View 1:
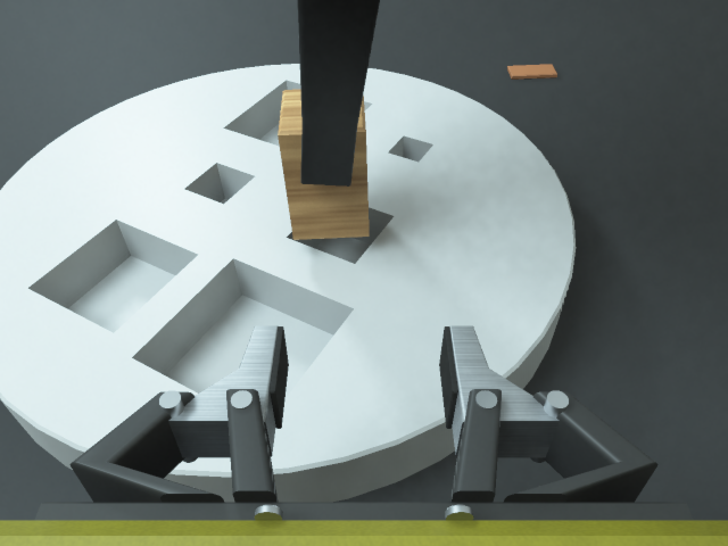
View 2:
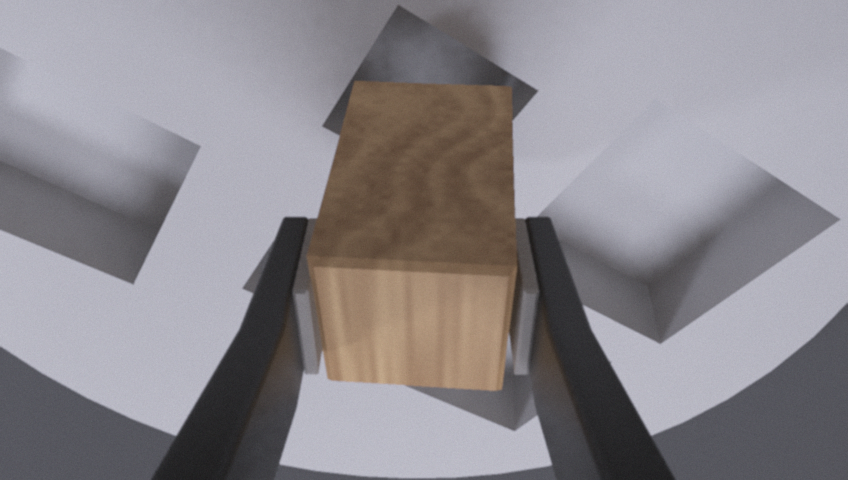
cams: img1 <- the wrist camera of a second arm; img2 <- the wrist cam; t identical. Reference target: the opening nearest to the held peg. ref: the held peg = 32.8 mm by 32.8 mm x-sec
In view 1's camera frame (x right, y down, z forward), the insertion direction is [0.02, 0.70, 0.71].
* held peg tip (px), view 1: (331, 215)
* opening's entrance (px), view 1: (341, 226)
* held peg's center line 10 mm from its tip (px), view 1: (330, 198)
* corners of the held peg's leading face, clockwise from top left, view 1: (299, 196), (364, 193), (366, 236), (296, 239)
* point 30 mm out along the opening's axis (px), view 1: (337, 173)
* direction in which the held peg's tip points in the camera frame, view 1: [0.03, 0.70, 0.71]
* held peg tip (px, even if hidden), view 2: (432, 144)
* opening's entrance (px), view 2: (426, 109)
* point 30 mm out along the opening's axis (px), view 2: (416, 191)
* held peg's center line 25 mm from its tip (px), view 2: (424, 218)
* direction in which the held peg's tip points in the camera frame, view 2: [0.07, -0.69, 0.72]
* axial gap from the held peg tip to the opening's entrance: 8.4 mm
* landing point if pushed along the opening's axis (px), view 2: (435, 123)
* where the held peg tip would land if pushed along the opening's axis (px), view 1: (332, 229)
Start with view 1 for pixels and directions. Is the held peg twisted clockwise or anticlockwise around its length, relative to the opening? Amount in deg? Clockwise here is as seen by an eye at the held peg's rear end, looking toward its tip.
31.8 degrees anticlockwise
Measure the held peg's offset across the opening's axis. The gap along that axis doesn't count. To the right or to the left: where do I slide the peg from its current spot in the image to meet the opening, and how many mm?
To the right, 3.9 mm
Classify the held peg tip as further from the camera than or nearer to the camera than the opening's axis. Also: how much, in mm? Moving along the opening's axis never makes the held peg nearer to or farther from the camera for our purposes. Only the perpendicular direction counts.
1.8 mm nearer
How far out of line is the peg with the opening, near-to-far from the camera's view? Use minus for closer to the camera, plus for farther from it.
-1.8 mm
